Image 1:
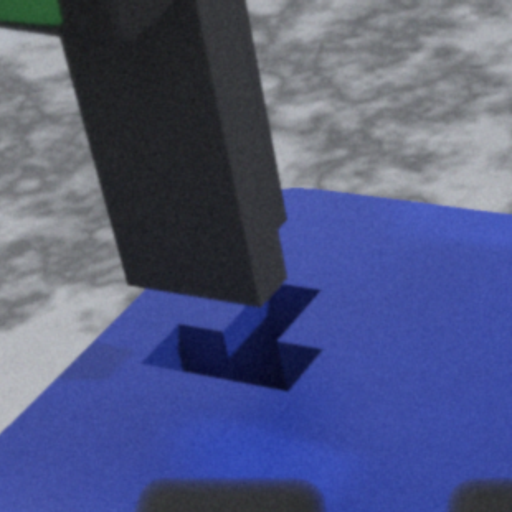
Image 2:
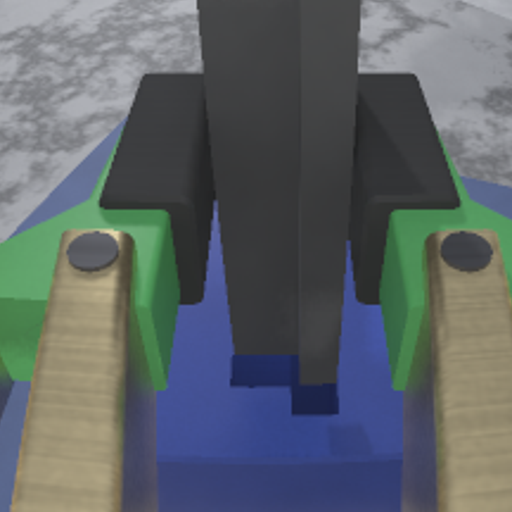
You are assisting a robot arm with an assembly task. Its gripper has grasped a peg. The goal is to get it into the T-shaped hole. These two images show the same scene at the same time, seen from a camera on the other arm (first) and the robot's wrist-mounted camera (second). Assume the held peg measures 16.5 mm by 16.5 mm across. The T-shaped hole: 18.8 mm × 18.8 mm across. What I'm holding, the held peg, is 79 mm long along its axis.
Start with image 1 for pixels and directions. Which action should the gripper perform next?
It's lined up and straight, so push it straight in.
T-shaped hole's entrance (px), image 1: x=255, y=330
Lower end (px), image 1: x=231, y=255
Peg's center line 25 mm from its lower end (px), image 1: x=182, y=31
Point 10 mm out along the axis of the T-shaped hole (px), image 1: x=238, y=251
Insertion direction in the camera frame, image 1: [0.13, 0.73, 0.67]
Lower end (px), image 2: x=284, y=343
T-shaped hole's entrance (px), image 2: x=283, y=370
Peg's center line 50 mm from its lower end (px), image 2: x=277, y=85
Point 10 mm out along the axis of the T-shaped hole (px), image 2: x=282, y=338
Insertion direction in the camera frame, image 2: [0.02, 0.82, 0.58]
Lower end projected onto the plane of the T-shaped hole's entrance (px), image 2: x=285, y=374
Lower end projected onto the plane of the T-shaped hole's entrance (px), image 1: x=248, y=330
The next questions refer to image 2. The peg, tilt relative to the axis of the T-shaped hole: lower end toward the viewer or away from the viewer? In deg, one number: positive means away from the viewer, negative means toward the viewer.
0.1
